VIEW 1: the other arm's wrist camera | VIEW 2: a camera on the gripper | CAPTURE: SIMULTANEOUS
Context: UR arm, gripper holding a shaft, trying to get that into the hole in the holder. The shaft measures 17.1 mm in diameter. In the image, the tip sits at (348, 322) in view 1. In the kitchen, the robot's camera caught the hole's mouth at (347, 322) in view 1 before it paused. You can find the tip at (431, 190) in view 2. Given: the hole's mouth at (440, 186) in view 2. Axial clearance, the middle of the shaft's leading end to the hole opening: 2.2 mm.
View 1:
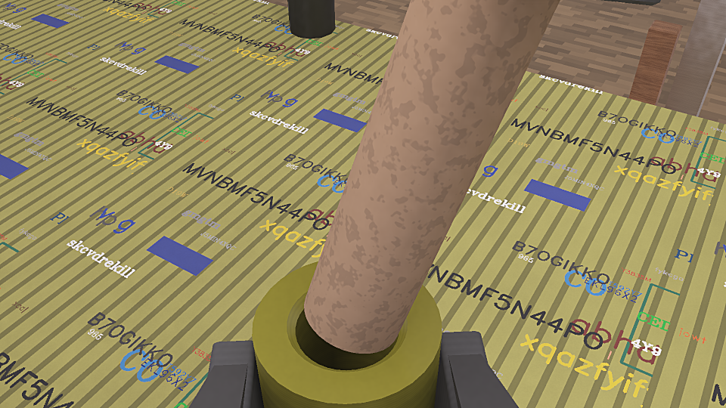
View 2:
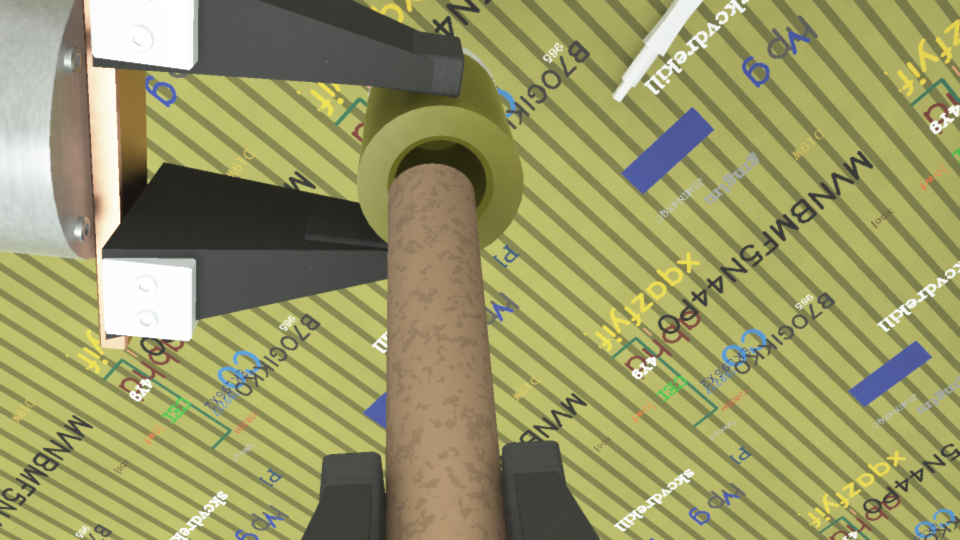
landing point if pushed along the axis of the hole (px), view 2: (431, 186)
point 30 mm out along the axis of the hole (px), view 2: (447, 253)
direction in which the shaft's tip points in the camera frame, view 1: [-0.30, 0.79, 0.54]
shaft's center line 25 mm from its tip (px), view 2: (435, 281)
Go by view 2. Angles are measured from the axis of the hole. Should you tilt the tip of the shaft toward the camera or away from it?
away
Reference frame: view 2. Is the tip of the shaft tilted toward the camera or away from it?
toward
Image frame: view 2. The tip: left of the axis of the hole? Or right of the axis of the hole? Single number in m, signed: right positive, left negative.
-0.0020
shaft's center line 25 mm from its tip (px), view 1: (395, 211)
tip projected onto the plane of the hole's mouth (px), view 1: (349, 330)
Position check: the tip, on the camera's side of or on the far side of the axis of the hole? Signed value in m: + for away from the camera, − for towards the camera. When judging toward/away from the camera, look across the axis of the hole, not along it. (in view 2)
-0.0001
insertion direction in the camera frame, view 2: [-0.08, -0.46, 0.88]
